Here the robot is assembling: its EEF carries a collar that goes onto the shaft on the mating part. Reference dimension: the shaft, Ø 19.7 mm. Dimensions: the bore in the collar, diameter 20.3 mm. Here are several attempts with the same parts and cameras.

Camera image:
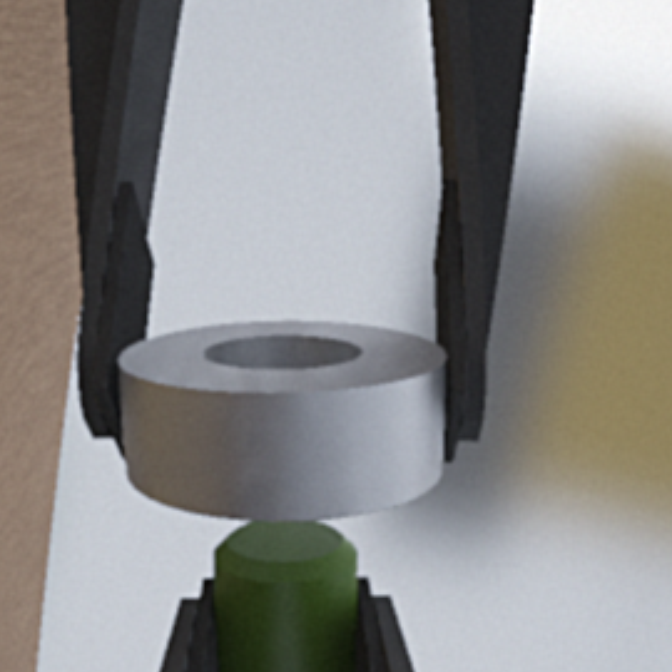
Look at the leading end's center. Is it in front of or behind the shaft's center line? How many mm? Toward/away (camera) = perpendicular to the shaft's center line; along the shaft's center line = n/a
0.0 mm
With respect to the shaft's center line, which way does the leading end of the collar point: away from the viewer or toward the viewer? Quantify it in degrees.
0°
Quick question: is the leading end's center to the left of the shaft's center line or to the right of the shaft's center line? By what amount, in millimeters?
0.0 mm
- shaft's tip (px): [285, 538]

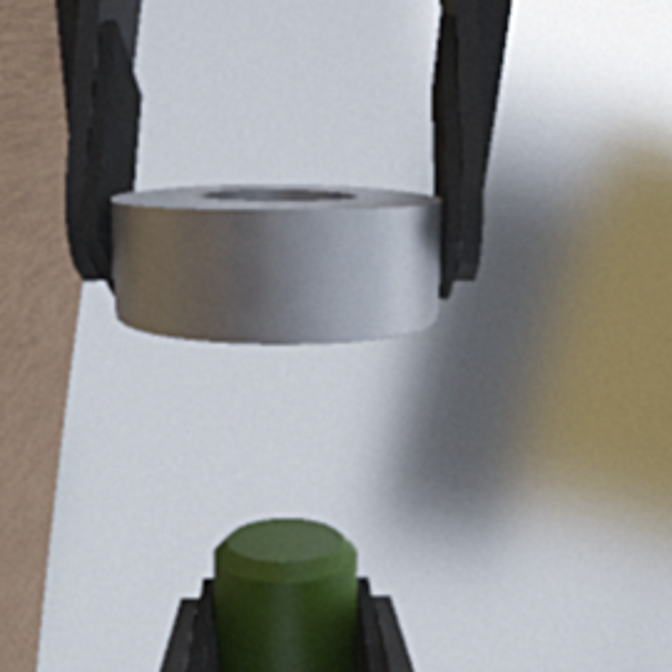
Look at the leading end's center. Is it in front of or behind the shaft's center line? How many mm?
behind, 4.2 mm
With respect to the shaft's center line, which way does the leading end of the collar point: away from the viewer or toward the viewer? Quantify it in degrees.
0°
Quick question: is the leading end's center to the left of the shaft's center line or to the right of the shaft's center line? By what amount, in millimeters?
left, 0.7 mm
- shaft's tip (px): [285, 538]

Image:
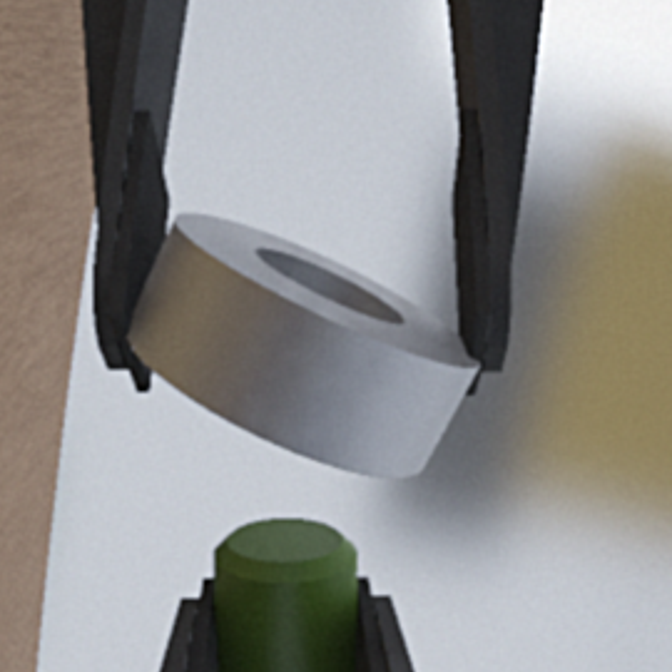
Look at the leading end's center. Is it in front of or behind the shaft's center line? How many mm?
in front, 1.6 mm
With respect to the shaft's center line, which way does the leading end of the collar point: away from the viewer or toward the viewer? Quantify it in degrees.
away, 3°
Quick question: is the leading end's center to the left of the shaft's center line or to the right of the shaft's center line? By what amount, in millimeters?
left, 0.7 mm
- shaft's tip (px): [285, 538]

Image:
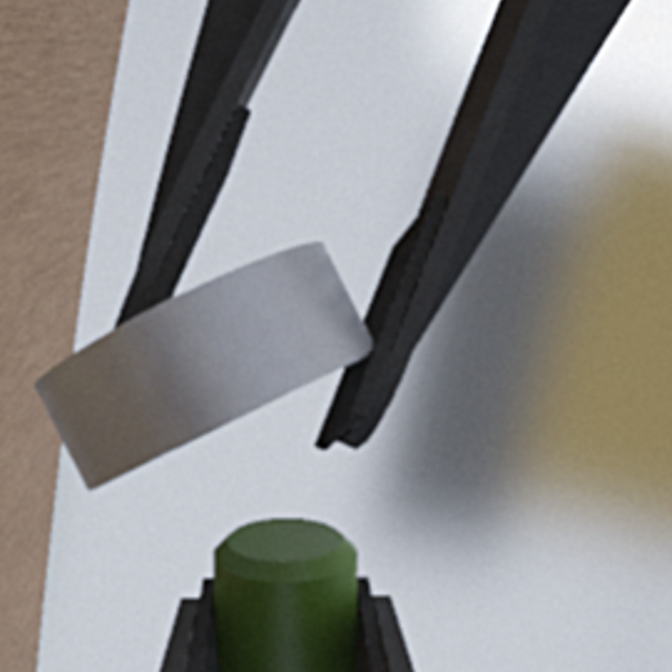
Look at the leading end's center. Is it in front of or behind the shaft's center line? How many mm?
behind, 0.1 mm
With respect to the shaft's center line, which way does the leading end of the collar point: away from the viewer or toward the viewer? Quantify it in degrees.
toward, 15°
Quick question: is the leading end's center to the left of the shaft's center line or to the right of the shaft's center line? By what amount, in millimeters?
left, 6.6 mm
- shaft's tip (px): [285, 538]

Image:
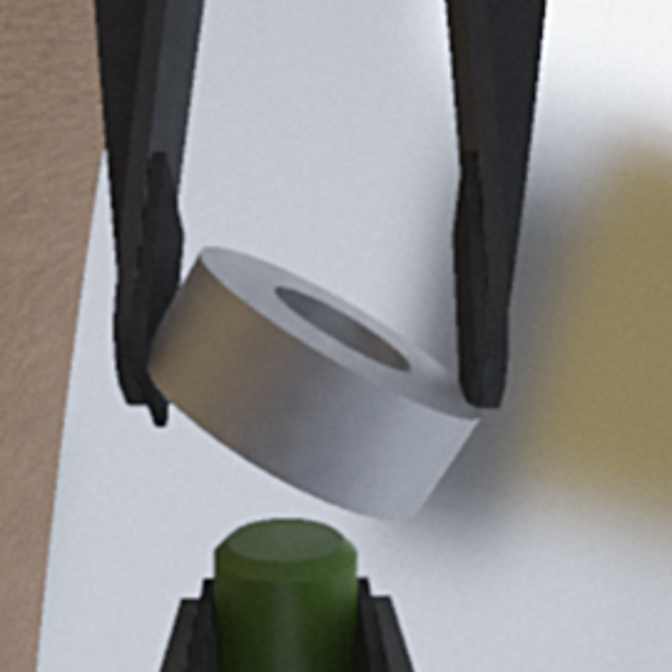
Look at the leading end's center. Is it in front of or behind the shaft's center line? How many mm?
behind, 1.8 mm
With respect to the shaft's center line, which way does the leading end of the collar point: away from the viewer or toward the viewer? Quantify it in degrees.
away, 2°
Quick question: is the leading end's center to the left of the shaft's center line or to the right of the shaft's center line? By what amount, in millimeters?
right, 0.2 mm
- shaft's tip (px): [285, 538]

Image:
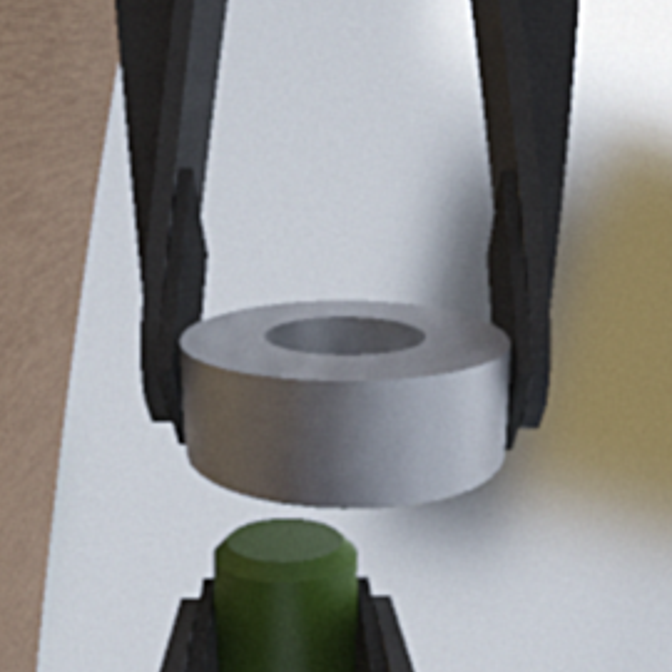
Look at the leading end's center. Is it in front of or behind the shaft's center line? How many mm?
behind, 0.4 mm
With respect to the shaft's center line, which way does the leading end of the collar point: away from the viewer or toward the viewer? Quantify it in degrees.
away, 2°
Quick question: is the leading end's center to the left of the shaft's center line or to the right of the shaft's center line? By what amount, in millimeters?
right, 8.0 mm
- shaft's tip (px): [285, 538]

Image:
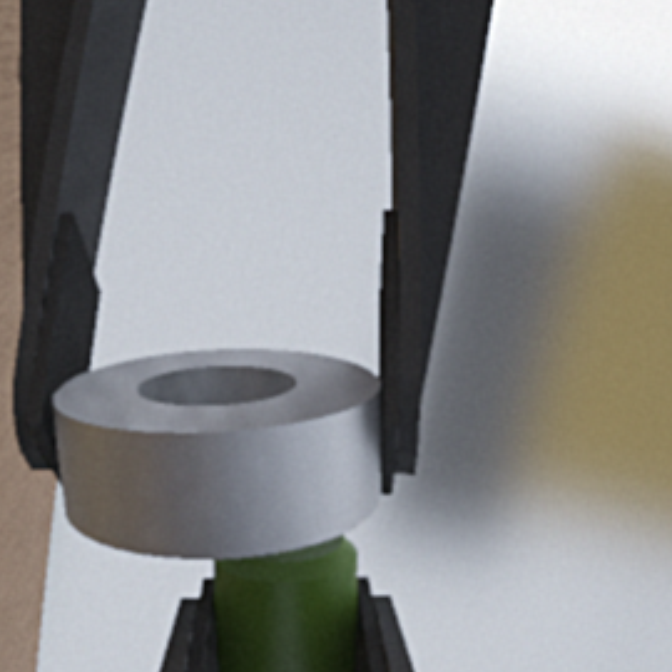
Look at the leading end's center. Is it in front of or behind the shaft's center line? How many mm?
in front, 1.2 mm
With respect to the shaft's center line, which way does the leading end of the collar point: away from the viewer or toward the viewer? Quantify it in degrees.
0°
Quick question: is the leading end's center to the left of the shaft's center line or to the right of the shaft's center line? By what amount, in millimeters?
left, 8.2 mm
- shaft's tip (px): [285, 538]

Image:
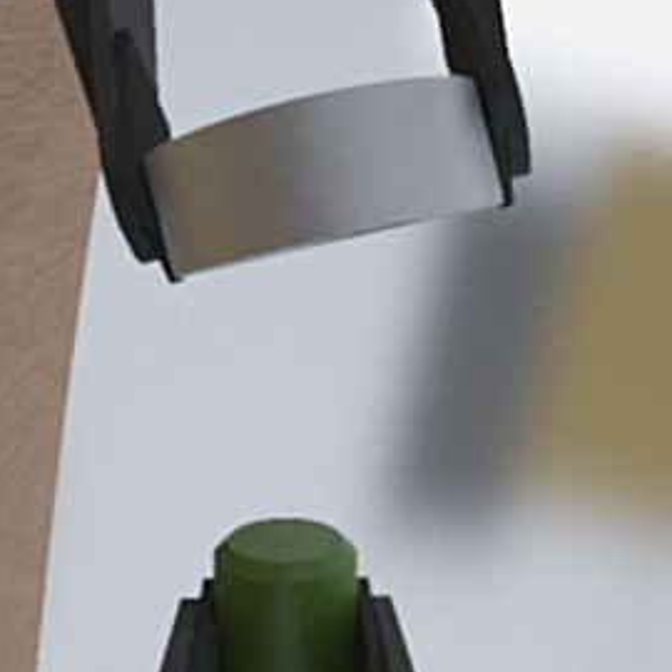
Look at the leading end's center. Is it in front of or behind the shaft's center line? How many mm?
0.0 mm
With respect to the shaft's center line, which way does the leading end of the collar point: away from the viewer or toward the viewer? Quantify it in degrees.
toward, 8°
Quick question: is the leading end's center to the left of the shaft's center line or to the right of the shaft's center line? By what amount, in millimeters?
right, 7.1 mm
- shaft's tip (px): [285, 538]
